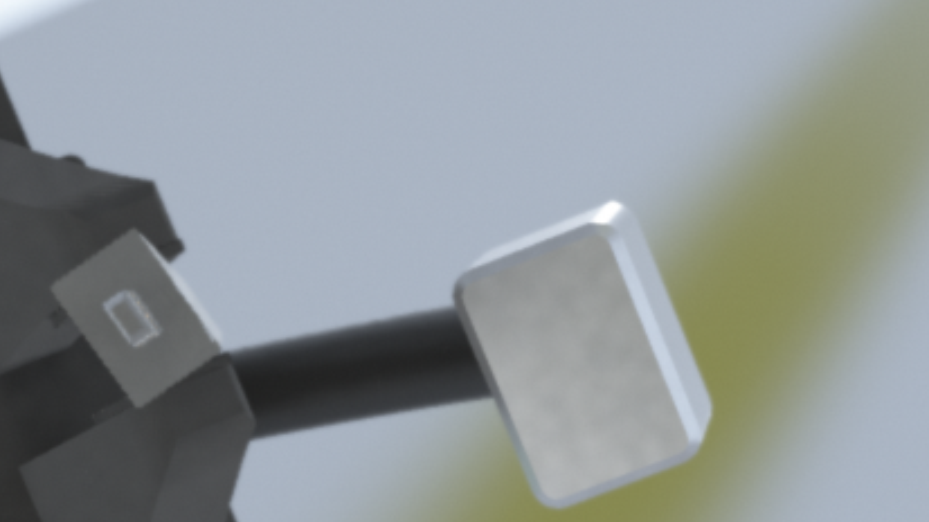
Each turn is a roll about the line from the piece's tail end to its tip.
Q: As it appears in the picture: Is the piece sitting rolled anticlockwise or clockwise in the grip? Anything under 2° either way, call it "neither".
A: Anticlockwise
